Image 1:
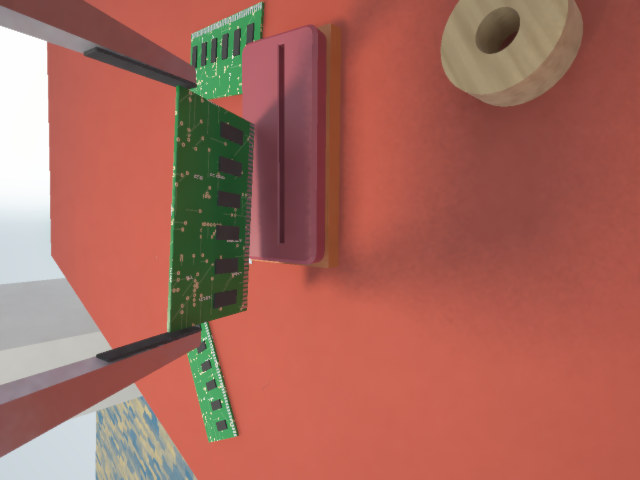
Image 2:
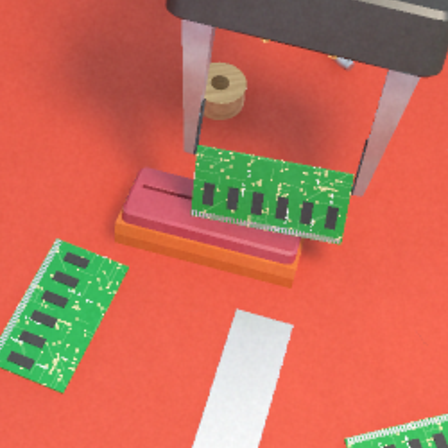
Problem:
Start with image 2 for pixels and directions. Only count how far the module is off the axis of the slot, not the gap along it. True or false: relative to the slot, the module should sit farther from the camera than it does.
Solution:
True
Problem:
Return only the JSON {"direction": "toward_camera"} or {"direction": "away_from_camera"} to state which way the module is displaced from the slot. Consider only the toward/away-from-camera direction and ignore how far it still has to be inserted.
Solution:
{"direction": "toward_camera"}
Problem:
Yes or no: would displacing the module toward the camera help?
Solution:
No
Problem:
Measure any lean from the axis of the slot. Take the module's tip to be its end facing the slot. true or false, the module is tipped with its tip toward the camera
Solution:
true
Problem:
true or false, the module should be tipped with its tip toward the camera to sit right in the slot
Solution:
false
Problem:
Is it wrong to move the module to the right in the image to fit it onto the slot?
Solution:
Yes
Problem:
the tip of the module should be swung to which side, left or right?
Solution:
left
